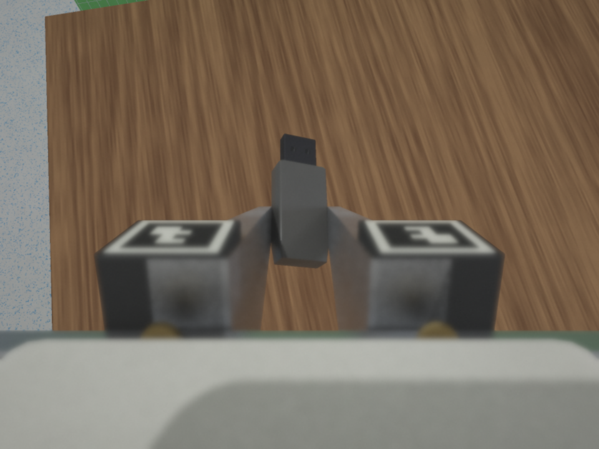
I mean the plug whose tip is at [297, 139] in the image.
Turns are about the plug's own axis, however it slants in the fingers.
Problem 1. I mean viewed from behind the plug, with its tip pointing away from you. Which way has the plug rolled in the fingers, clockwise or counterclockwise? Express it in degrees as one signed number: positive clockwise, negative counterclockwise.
22
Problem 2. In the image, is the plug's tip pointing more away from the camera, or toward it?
Away
